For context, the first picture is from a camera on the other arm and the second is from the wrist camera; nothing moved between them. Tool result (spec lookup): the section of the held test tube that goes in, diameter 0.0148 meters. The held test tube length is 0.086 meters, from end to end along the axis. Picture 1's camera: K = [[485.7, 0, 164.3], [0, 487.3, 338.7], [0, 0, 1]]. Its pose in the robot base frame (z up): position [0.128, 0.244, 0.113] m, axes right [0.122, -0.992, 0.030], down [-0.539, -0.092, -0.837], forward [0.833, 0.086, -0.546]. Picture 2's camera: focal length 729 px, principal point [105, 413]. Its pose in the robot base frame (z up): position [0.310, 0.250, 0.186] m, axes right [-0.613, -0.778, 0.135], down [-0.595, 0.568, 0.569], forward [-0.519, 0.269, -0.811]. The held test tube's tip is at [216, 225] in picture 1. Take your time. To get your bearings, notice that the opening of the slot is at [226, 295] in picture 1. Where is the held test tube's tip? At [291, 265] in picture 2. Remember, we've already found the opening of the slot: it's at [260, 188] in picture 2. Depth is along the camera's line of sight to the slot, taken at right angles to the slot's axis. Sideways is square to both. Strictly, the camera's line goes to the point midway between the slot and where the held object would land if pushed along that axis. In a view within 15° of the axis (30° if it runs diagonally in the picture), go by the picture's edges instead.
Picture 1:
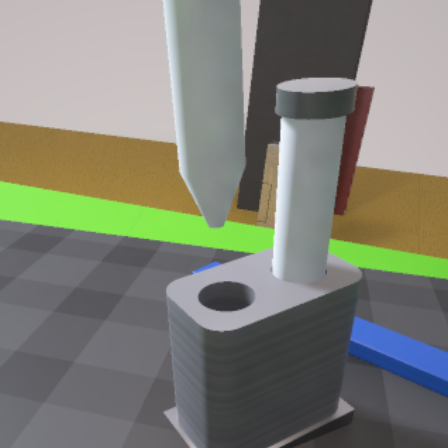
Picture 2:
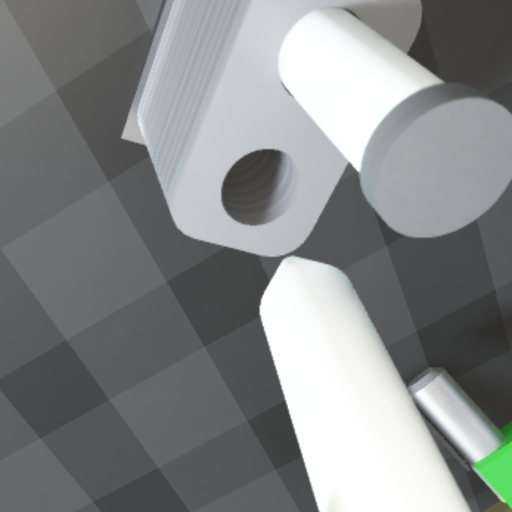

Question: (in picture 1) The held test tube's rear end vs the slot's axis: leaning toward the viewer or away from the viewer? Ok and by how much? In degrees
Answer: Away, 6 deg
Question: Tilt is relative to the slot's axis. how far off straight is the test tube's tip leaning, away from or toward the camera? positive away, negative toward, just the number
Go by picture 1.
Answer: -6°
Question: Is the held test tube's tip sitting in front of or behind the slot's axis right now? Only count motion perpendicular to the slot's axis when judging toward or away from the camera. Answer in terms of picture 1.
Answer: In front
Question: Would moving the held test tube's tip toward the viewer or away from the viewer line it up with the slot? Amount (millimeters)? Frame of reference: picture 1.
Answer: Away, 3.5 mm
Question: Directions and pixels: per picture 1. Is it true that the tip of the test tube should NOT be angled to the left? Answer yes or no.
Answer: no
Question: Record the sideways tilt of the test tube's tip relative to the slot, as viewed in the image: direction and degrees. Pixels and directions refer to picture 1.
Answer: Right, 3°
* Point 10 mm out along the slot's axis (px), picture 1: [226, 262]
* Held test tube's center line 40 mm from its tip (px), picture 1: [203, 26]
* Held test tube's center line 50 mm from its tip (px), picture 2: [370, 461]
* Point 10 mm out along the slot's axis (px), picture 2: [274, 212]
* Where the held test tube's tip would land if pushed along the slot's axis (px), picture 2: [259, 209]
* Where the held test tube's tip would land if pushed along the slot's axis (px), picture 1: [217, 303]
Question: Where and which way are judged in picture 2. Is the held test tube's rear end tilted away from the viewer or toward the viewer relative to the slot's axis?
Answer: Toward
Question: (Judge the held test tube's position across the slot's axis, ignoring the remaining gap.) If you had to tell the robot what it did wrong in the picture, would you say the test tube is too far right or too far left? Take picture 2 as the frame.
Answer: I'd say it's too far left.
